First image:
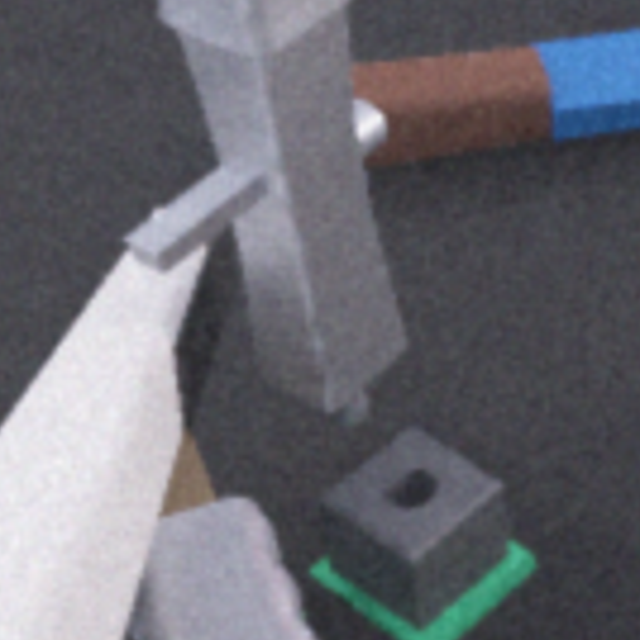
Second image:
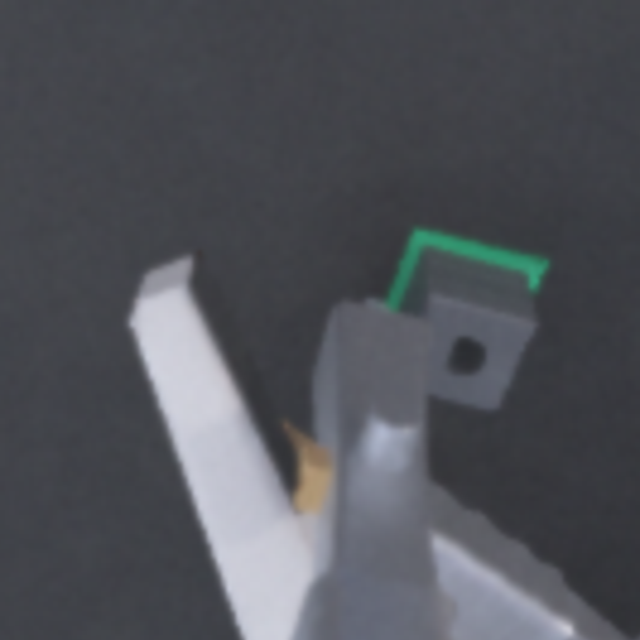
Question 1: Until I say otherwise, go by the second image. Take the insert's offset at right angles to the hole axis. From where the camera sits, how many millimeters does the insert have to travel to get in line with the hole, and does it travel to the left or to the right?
7.7 mm, to the right
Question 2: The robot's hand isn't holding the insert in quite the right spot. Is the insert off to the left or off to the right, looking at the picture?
It's off to the left.
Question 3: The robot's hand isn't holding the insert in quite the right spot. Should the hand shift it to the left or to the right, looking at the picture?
It should shift it to the right.
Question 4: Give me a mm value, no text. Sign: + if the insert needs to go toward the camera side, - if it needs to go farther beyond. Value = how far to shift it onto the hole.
-5.8
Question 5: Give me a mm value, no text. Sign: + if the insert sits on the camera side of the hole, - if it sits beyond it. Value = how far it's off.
5.8
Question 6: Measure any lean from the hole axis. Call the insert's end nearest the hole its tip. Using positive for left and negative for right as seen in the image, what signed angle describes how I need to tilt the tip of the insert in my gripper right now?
2°
